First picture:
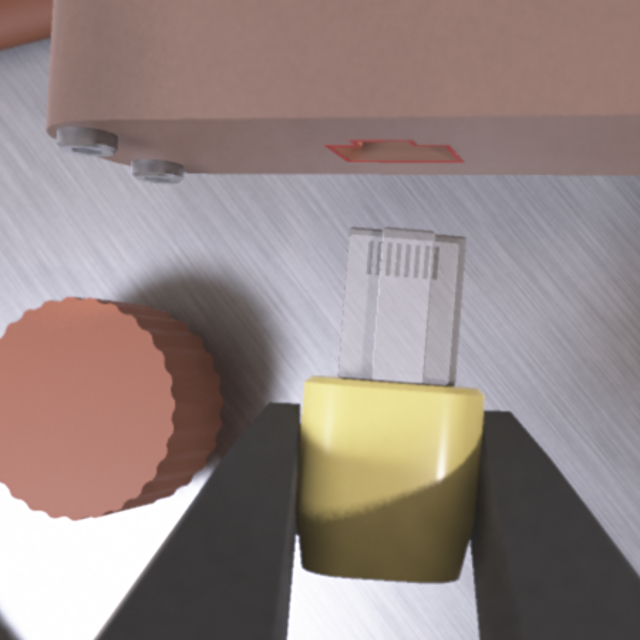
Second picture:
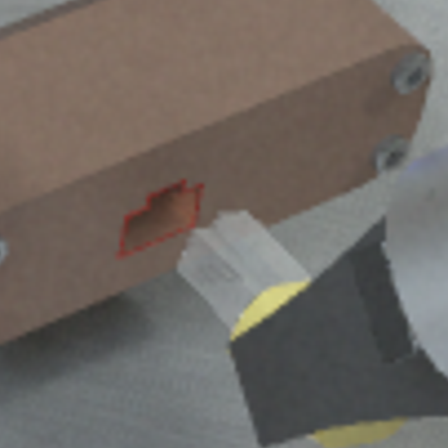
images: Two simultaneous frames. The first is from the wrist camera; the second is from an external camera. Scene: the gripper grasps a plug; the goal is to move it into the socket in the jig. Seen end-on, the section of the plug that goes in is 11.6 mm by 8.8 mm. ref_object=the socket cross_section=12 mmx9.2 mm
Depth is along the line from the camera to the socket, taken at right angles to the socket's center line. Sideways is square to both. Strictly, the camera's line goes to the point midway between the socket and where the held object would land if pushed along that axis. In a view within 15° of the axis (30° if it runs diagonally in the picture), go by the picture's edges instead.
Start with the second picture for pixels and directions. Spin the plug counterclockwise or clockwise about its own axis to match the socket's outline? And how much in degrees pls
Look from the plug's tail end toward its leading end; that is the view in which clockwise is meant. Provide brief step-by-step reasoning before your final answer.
Across its leading end, its midline runs from (203, 269) to (229, 217)
Matched to the socket, that would run from (211, 267) to (221, 219)
So it's rolled about 17° clockwise
Final answer: counterclockwise, 17°
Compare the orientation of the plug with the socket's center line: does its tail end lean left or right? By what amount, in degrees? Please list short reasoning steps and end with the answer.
Leading end at (216, 243)
10 mm back along its center line: (261, 291)
If it were straight, that would be at (263, 291)
The difference has a component of 1.7 px left
At about 7.73 px/mm, that's 1.7 / 7.73 = 0.2 mm
Its tail end leans asin(0.2 / 10) = 1° that way, so its leading end points right
Final answer: left, 1°
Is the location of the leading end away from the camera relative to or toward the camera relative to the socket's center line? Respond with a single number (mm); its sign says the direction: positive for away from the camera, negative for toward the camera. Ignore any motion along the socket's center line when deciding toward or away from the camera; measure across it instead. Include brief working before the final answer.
The second picture: leading end at (216, 243), socket at (160, 221)
The first picture: leading end at (406, 235), socket at (395, 153)
Let g be the gap along the axis, d the offset away from the second picture's camera, and s the offset to the right in the second picture
s ≈ 3.2 mm
In the second picture it looks 7.3 mm out along the axis: 0.85 g + 0.52 d = 7.3
In the first picture it looks 1.5 mm across the axis (right is positive): 0.78 d + 0.62 s = 1.5
Solving: g = 9.0 mm, d = -0.6 mm
Final answer: -0.6
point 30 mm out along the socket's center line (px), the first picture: (381, 439)
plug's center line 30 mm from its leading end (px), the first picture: (383, 529)
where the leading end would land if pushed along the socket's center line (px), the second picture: (176, 202)
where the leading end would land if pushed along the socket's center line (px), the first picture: (410, 148)
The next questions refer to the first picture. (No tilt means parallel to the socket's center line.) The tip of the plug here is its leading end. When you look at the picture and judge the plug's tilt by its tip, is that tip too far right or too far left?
The tip is too far right.
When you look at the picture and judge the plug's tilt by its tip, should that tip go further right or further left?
The tip should go further left.
